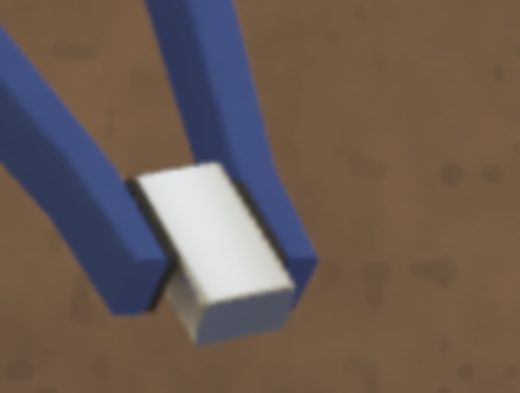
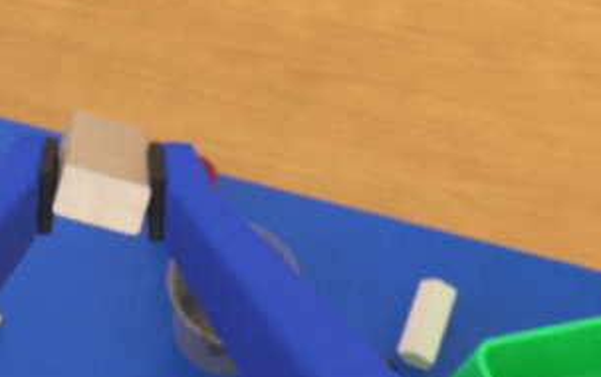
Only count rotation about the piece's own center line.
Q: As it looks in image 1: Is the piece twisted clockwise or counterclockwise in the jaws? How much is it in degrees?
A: counterclockwise, 13 degrees

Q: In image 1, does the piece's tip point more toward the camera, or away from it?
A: toward

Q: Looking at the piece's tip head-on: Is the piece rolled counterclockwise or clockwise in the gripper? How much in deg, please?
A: counterclockwise, 13 degrees
